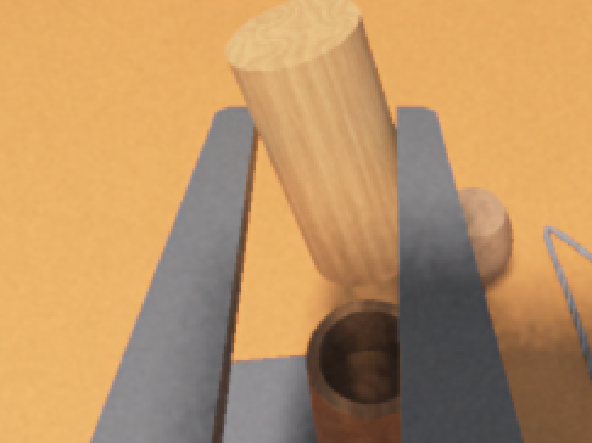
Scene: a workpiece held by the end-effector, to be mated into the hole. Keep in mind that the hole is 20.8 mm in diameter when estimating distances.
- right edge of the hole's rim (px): (420, 354)
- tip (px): (369, 242)
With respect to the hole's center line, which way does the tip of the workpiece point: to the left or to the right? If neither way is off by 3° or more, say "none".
right
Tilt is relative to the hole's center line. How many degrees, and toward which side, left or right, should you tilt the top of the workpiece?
14 degrees, right
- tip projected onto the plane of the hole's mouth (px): (370, 337)
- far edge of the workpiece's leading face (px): (371, 204)
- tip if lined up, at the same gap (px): (367, 262)
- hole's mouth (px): (369, 355)
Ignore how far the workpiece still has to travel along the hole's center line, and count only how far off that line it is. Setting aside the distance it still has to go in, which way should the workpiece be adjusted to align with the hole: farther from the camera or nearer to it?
Nearer
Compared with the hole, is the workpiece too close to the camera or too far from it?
Too far
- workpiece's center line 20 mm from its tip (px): (336, 154)
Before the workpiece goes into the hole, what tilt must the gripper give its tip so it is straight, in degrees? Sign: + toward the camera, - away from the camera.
-14°
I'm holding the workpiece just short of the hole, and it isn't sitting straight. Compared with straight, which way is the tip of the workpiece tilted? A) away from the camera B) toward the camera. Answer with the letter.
B
